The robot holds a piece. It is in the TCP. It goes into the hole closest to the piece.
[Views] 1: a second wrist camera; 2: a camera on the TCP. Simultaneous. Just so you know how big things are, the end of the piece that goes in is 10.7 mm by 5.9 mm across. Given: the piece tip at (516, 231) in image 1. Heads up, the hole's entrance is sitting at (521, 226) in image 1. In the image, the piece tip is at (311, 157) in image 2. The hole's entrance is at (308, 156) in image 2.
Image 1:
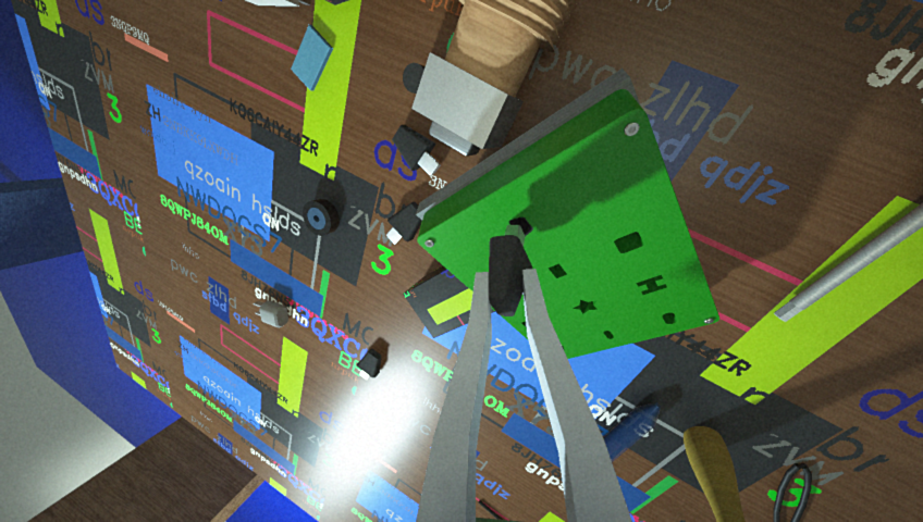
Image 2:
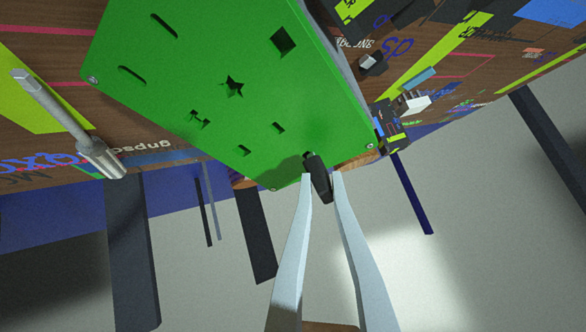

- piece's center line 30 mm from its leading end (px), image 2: (322, 187)
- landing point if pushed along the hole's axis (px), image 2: (311, 155)
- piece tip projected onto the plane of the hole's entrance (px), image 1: (516, 228)
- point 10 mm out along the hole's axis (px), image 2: (309, 167)
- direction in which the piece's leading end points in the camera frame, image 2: [-0.17, -0.67, 0.72]
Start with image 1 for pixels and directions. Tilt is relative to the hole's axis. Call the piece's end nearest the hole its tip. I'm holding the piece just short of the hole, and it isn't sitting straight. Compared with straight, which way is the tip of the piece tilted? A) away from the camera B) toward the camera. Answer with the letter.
B
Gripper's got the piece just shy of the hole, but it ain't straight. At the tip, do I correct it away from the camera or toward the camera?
Away
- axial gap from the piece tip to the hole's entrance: 2.0 mm
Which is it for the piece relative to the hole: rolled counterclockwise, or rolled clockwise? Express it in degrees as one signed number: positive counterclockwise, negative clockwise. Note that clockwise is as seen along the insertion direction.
-13.8
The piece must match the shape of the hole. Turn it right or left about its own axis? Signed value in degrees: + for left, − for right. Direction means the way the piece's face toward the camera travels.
13.8
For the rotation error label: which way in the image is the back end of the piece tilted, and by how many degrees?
Left, 11.0°
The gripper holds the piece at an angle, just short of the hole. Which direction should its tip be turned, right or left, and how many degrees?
Left, 11.0 degrees
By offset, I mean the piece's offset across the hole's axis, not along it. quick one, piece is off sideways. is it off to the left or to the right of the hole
to the left
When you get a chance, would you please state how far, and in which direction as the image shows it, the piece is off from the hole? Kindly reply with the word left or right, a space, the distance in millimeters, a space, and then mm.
left 2.4 mm
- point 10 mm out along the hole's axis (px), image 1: (522, 241)
